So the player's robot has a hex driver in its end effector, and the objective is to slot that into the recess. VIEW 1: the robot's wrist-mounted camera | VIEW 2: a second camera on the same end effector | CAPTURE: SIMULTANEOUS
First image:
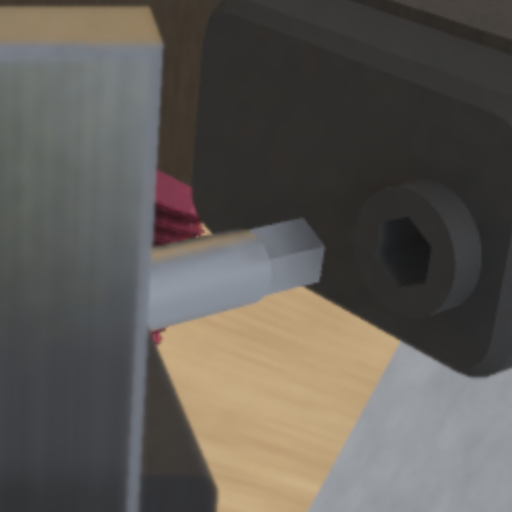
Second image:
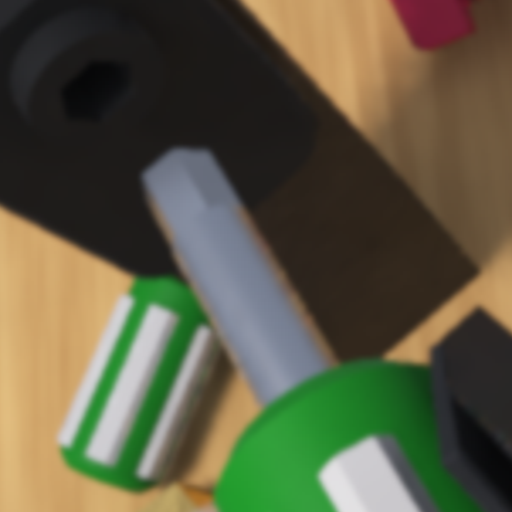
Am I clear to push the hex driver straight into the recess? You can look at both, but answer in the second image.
Not yet. Tilt the hex driver's back end 5 deg to the right and 2 deg away from the viewer, pivoting on its tip. Shift the hex driver 1.8 mm to the left and 6.9 mm toward the viewer. Then slide it straight in.
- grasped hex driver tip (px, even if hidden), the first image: (300, 252)
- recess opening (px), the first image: (402, 252)
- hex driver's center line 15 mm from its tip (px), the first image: (212, 274)
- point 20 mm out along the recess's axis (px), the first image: (280, 289)
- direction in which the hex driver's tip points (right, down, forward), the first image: [0.81, -0.20, 0.55]
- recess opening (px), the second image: (98, 91)
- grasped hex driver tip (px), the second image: (175, 173)
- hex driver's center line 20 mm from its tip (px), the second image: (249, 300)
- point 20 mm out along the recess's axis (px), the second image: (182, 210)
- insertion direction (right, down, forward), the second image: [-0.56, -0.71, 0.42]
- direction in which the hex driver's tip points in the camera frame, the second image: [-0.49, -0.74, 0.47]
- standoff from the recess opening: 10.3 mm
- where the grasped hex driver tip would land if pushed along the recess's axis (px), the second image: (134, 116)
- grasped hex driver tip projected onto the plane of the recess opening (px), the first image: (361, 234)
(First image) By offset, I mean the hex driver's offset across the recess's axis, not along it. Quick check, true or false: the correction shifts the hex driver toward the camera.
True
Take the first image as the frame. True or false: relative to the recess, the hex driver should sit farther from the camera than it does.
False
